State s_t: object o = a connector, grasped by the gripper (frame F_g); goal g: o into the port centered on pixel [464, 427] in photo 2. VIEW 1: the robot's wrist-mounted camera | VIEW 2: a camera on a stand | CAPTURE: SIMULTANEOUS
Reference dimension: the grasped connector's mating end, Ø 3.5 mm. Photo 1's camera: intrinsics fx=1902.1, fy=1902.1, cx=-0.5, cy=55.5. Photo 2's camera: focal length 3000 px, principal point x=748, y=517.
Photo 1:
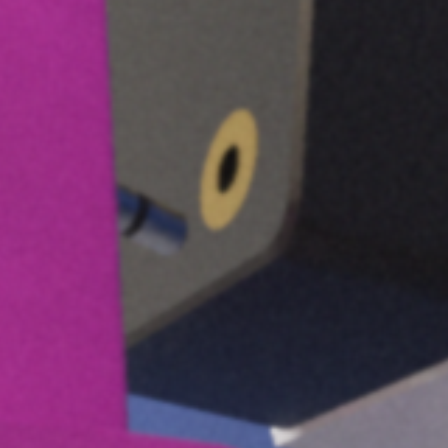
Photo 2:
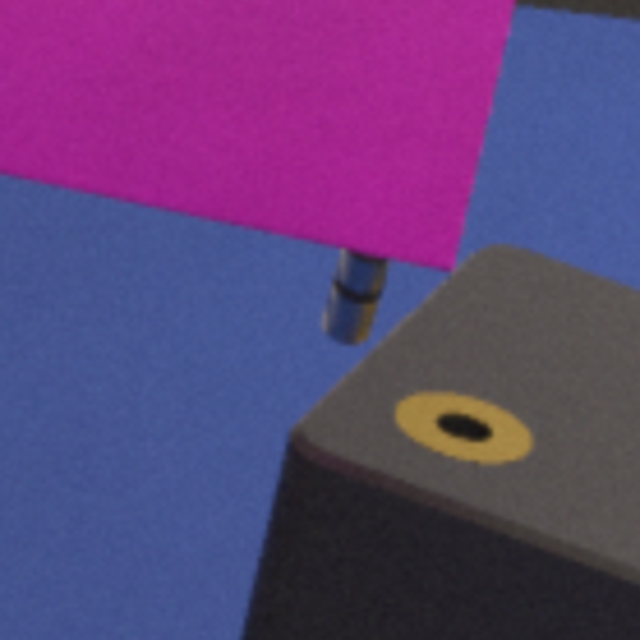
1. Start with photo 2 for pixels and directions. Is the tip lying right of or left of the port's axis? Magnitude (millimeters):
left, 9.8 mm
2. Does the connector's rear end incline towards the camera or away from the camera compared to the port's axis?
towards
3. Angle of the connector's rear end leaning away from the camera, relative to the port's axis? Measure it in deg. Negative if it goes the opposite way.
-13
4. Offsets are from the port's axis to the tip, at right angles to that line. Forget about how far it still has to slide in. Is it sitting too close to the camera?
Yes
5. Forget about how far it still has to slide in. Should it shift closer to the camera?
No
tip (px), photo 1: x=178, y=236
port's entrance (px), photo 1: x=228, y=169
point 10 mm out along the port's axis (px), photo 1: x=117, y=138
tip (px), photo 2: x=343, y=334
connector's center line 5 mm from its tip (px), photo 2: x=360, y=278
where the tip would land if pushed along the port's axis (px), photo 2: x=326, y=407
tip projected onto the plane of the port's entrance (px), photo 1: x=247, y=254
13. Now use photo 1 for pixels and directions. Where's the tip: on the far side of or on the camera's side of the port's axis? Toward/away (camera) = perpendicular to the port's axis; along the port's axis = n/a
camera's side
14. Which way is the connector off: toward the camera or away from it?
Toward the camera, 8.0 mm.
